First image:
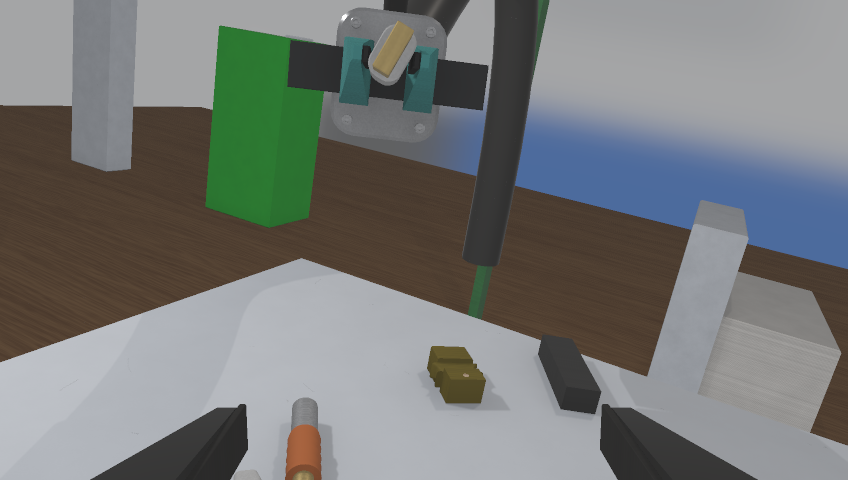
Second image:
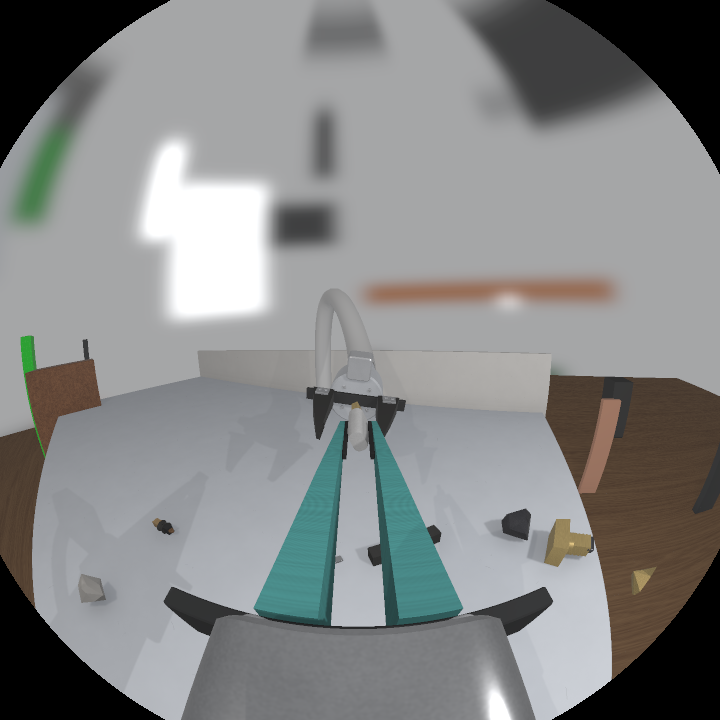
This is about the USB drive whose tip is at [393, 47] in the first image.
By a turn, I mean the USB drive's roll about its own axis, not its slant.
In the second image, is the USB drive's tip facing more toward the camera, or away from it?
Away
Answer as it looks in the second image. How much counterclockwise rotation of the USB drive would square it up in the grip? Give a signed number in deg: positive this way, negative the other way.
-24.6
